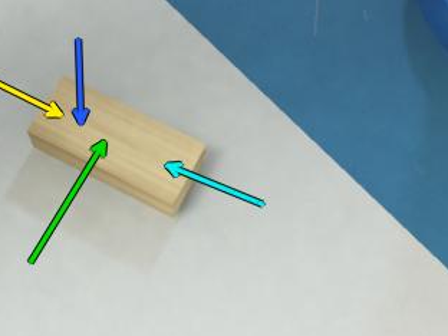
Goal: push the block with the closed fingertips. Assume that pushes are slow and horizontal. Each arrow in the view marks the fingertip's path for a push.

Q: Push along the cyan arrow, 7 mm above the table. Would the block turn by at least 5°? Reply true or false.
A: false
